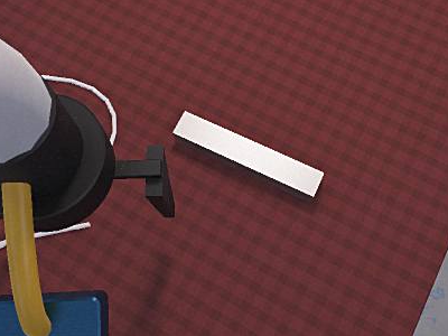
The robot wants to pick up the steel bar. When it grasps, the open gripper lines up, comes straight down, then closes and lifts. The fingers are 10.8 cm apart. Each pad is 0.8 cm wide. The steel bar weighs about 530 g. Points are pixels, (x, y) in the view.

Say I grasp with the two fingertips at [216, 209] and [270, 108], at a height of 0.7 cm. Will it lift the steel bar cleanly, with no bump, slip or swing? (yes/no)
yes
